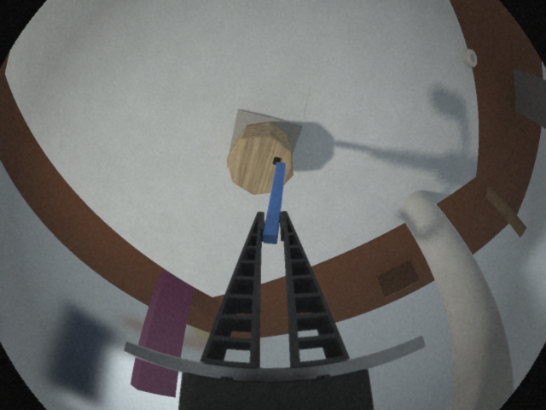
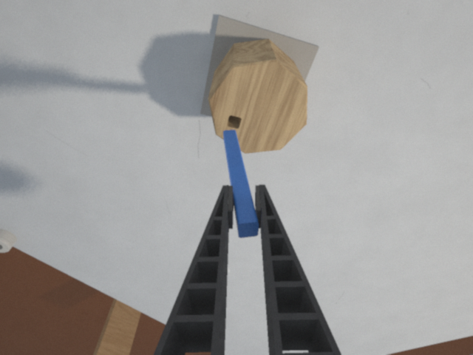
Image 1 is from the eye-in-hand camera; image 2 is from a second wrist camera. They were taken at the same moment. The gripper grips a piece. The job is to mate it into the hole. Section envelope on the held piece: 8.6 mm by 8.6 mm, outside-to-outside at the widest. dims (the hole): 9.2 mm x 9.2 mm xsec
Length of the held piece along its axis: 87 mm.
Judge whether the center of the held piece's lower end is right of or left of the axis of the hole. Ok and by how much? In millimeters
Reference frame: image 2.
2.6 mm left

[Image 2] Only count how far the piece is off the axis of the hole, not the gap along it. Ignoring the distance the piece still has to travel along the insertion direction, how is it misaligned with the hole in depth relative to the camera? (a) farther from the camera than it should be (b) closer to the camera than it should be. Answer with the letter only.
a

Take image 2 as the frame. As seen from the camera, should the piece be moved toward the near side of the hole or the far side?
near

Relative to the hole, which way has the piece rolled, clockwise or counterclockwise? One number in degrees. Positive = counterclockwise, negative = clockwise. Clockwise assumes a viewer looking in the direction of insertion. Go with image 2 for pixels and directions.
16

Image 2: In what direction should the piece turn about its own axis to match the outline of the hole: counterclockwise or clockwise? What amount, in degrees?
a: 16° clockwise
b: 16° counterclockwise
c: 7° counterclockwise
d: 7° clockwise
a

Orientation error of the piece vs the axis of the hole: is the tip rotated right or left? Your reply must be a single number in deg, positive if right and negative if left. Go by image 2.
-7

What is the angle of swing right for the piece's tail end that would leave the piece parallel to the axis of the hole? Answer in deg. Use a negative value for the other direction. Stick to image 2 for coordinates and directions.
-7

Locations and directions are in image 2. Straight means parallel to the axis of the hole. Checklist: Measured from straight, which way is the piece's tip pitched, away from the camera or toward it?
The tip is pitched 3° away from the camera.

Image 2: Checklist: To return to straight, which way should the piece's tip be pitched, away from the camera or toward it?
The tip should be pitched 3° toward the camera.
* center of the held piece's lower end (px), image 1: [281, 166]
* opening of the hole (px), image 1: [277, 161]
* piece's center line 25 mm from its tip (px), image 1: [278, 181]
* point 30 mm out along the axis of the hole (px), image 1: [278, 175]
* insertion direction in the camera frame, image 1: [-0.01, -0.62, 0.79]
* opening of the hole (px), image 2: [234, 122]
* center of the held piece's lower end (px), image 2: [229, 135]
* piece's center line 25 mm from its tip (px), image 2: [233, 154]
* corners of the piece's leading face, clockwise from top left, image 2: [222, 130], [235, 129], [236, 141], [223, 141]
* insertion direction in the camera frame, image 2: [-0.01, -0.62, 0.79]
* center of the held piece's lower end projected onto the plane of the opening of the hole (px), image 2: [230, 124]
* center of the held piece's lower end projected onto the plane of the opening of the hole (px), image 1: [280, 159]
